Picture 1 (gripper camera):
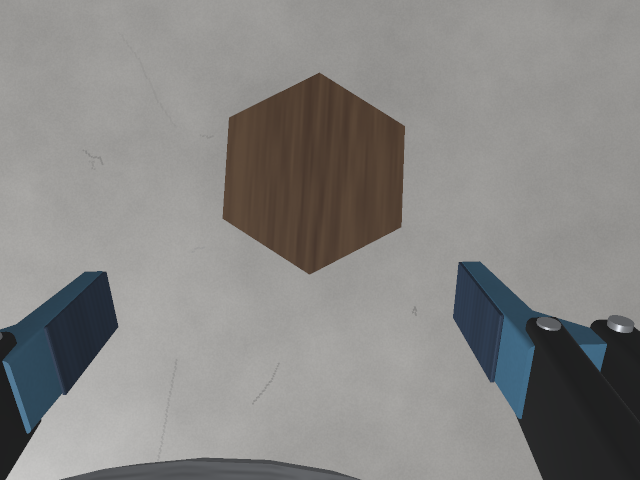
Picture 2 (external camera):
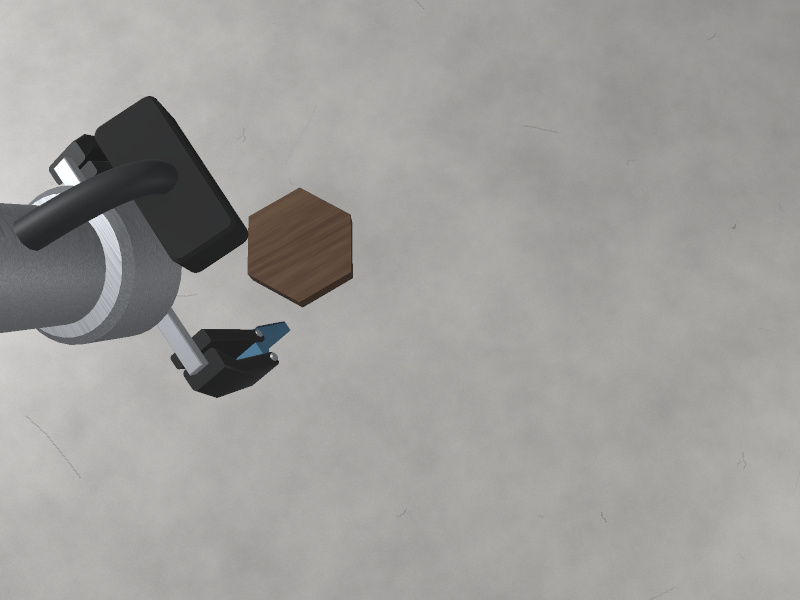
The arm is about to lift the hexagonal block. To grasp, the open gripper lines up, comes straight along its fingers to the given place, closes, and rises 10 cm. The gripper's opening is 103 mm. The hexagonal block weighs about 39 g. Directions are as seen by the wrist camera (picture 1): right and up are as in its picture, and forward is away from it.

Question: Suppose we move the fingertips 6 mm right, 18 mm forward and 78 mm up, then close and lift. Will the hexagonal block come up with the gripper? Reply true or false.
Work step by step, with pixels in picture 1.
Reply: Open fingertips: [155, 62] and [457, 55]
Their height above the table: 30 mm
Way in: clear.
Between the pads: nothing. They close 9 mm short of it.
Answer: false
